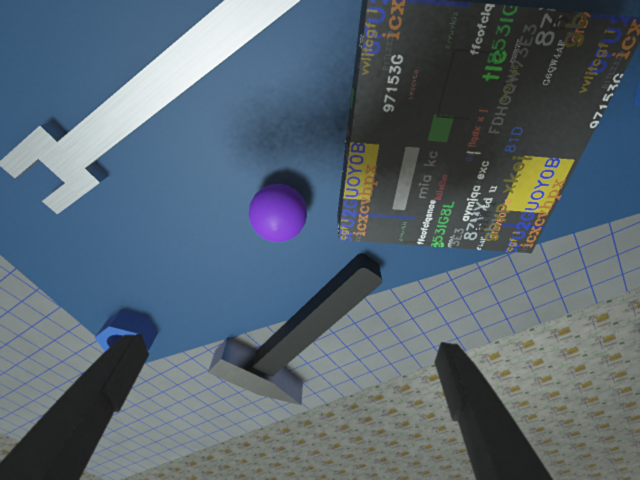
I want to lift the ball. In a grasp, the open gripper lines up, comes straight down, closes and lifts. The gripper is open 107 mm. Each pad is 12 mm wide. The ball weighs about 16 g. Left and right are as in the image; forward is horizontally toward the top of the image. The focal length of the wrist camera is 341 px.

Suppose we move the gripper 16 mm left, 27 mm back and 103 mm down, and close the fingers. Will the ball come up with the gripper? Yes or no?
No

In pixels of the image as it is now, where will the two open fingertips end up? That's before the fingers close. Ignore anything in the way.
(201, 245) and (362, 249)

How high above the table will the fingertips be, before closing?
24 mm

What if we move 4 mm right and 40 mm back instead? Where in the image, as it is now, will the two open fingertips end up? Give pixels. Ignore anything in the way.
(181, 406) and (428, 412)

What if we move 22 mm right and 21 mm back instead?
(215, 379) and (482, 387)

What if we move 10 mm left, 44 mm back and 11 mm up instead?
(139, 436) and (399, 443)

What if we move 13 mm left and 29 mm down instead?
(146, 291) and (390, 297)

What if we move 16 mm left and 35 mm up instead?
(33, 442) and (412, 452)

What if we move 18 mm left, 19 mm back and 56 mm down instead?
(169, 282) and (368, 287)
